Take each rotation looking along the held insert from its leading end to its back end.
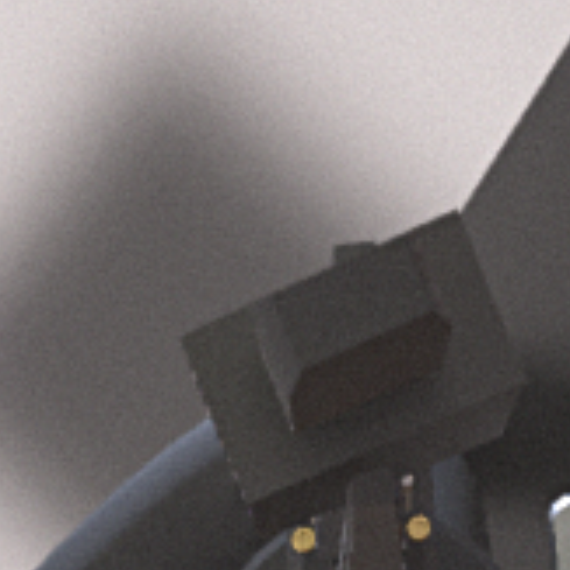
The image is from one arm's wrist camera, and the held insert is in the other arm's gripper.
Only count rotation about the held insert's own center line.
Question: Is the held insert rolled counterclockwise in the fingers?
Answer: Yes

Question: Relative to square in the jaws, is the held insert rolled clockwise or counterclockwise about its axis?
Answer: Counterclockwise
